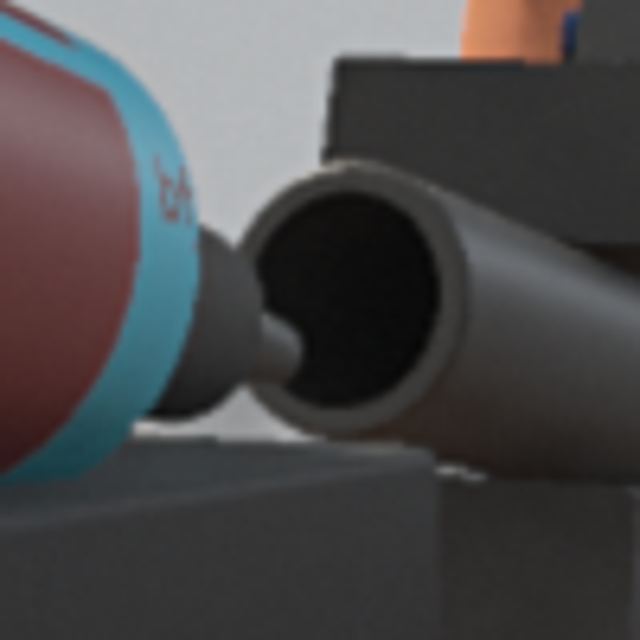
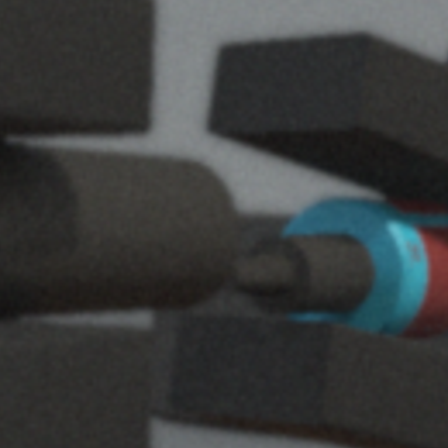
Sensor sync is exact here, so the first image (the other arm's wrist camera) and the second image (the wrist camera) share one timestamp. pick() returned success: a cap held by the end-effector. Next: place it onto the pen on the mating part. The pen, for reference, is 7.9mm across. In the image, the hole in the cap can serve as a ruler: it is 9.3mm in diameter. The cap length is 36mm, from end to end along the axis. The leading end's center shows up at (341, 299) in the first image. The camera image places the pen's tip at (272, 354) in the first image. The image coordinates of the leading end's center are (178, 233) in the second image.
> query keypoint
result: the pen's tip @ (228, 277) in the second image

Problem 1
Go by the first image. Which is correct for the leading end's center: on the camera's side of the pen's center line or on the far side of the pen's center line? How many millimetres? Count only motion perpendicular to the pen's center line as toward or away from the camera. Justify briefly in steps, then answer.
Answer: Leading end at (341, 299), pen at (272, 354)
Gap along the axis ≈ 12.0 mm
Pushed straight on, it lands at (219, 253)
Its miss has a component of 81.1 px away from the camera
Scale that way ≈ 23.32 px/mm
Offset = 81.1 / 23.32 = 3.5 mm
Answer: far side, 3.5 mm
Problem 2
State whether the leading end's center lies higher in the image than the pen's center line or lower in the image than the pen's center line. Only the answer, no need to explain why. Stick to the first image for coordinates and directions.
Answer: higher
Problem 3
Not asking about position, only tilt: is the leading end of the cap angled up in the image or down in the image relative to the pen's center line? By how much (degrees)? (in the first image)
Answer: down, 1 degree
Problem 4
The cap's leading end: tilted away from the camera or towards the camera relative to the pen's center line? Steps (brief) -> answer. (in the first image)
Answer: Leading end at (341, 299)
30 mm back along its center line: (590, 381)
If it were straight, that would be at (569, 383)
The difference has a component of 19.6 px towards the camera
At about 18.12 px/mm, that's 19.6 / 18.12 = 1.1 mm
Its rear end leans asin(1.1 / 30) = 2° that way, so its leading end points away from the camera
Answer: away
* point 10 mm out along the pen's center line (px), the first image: (373, 385)
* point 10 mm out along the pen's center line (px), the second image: (164, 280)
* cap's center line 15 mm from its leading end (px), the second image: (56, 231)
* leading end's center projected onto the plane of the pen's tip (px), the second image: (255, 233)
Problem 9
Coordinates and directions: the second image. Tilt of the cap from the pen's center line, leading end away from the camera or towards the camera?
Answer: towards
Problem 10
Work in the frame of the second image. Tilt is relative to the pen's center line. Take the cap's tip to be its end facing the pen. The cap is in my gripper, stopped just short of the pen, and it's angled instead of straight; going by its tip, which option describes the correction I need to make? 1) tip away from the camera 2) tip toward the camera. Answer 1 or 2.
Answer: 1
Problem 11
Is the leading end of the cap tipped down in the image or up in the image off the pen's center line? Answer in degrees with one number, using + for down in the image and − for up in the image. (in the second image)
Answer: 0
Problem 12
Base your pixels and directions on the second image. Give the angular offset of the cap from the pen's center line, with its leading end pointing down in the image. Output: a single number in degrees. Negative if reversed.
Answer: 0
